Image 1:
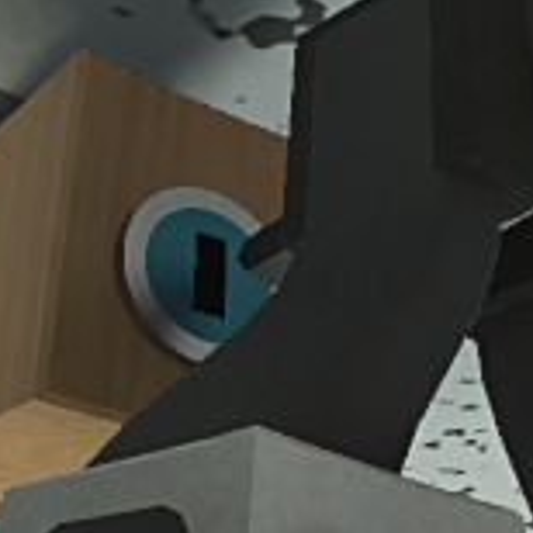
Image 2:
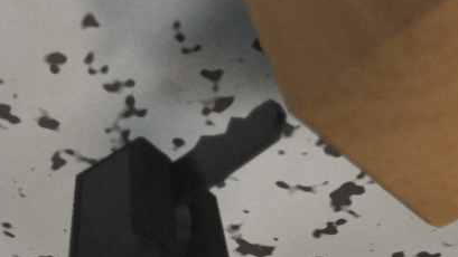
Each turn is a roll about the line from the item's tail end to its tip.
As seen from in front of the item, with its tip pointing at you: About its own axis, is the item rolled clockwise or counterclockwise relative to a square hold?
counterclockwise
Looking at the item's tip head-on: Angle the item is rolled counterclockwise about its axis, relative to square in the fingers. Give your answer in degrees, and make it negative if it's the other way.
14
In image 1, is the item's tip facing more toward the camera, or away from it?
away
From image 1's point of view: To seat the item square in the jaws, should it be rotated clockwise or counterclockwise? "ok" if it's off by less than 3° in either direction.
counterclockwise
